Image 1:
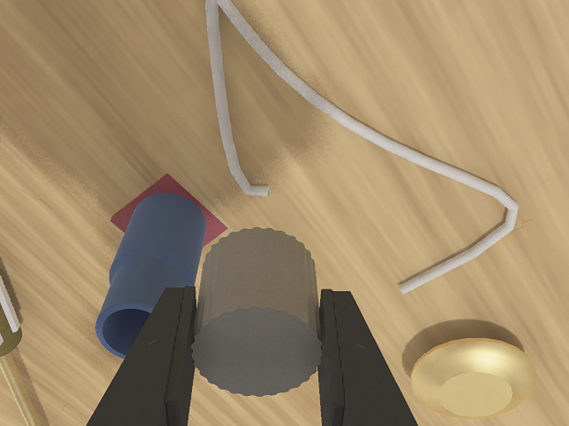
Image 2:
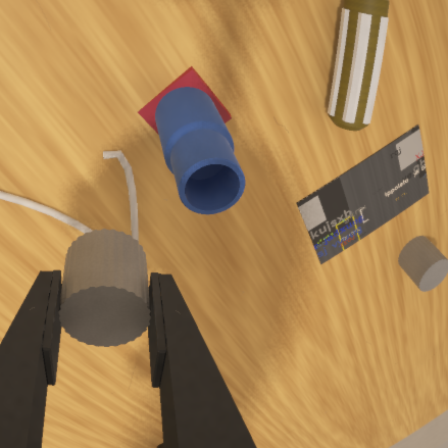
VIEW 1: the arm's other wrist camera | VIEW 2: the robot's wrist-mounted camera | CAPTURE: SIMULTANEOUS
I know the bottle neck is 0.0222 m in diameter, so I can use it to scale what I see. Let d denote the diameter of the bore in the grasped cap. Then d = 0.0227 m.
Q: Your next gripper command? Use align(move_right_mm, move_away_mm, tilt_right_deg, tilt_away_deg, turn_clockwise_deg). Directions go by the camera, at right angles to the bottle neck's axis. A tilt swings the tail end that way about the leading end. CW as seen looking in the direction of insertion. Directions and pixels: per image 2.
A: align(38.7, -19.4, 1, 3, 0)
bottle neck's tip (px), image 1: (135, 333)
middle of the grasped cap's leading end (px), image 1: (259, 272)
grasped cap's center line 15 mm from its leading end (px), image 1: (258, 315)
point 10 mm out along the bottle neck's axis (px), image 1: (127, 360)
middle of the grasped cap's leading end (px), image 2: (105, 261)
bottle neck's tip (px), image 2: (212, 188)
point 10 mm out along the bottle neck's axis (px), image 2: (219, 207)
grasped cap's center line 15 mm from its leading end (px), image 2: (105, 292)
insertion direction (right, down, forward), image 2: [-0.04, -0.62, 0.78]
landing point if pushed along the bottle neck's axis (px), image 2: (105, 250)
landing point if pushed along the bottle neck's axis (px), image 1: (260, 259)
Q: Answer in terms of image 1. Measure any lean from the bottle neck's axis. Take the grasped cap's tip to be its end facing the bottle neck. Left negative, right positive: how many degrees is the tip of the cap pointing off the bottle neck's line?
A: -2°
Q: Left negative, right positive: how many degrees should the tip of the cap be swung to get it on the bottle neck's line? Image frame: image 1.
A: 2°
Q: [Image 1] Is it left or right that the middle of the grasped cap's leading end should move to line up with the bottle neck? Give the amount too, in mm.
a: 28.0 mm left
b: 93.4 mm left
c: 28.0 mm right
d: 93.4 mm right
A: a
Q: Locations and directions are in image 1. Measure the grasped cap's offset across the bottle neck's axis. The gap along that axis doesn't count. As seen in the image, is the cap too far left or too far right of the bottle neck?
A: Too far right
